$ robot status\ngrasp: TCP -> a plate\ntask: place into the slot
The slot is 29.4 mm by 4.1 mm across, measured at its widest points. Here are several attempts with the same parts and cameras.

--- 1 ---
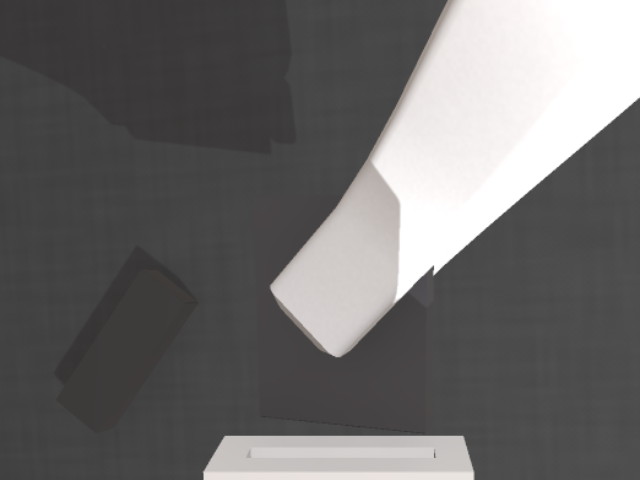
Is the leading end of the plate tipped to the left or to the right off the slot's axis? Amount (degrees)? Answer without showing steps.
0 degrees

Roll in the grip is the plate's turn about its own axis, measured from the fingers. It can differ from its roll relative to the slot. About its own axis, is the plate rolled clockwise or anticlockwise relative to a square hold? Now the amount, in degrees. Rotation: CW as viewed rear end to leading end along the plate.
0 degrees

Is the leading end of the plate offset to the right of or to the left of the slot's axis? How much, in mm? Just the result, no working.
0.4 mm right
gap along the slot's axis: 3.3 mm

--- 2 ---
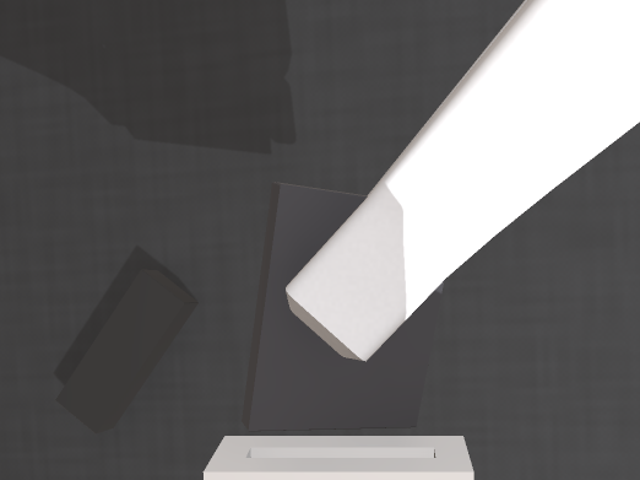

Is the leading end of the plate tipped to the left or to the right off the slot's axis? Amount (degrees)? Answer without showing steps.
10 degrees left

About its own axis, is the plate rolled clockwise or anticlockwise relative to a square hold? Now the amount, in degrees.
27 degrees anticlockwise

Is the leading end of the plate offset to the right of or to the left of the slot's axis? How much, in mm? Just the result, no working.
1.3 mm left
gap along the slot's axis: 3.6 mm

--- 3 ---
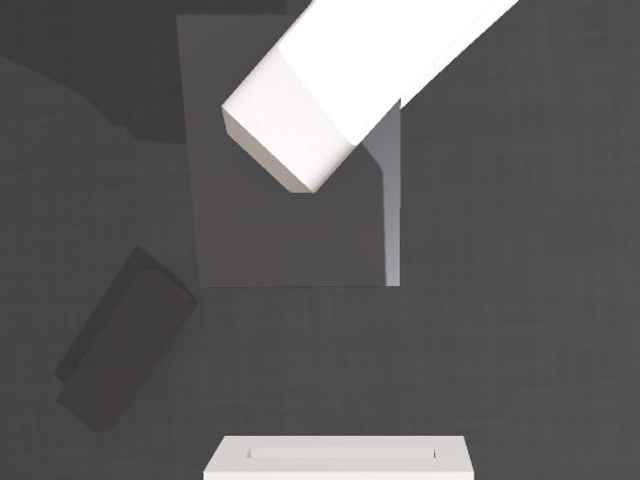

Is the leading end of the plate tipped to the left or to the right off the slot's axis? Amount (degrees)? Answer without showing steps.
1 degree right

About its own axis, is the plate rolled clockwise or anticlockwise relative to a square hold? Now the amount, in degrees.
0 degrees

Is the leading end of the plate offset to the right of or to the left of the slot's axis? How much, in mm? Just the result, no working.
5.5 mm left
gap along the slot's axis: 26.7 mm
